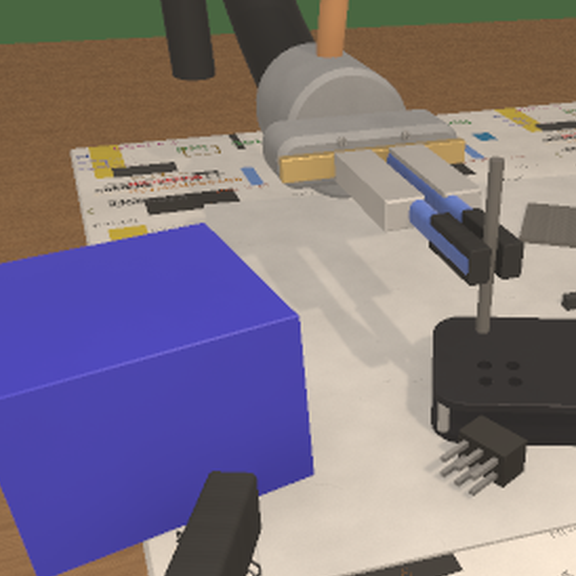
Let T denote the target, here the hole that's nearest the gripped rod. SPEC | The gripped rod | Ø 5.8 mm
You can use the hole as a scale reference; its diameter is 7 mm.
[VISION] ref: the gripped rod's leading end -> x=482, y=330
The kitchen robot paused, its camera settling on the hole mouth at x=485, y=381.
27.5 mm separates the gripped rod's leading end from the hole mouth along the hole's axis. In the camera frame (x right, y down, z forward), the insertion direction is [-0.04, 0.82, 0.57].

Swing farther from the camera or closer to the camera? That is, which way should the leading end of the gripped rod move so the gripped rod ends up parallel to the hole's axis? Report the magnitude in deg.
0°
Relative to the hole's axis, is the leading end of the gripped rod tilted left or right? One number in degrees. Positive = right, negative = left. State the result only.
-1
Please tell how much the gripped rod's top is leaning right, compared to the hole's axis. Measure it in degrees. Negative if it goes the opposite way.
1
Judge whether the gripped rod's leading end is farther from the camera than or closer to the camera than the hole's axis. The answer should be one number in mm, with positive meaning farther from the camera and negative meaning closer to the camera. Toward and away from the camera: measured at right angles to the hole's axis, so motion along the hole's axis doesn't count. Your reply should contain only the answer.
-2.2
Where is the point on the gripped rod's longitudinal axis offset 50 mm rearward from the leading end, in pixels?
x=491, y=219
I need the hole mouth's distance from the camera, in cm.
35.0 cm
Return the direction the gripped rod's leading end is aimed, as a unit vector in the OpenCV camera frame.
[-0.06, 0.81, 0.58]
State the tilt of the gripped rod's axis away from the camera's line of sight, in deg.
59°
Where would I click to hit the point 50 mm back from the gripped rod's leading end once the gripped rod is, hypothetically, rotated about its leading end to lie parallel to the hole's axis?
x=489, y=218
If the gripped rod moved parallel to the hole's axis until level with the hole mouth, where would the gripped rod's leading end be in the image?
x=479, y=383
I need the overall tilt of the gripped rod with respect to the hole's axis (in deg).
1°
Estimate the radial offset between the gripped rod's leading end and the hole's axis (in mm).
3.6 mm
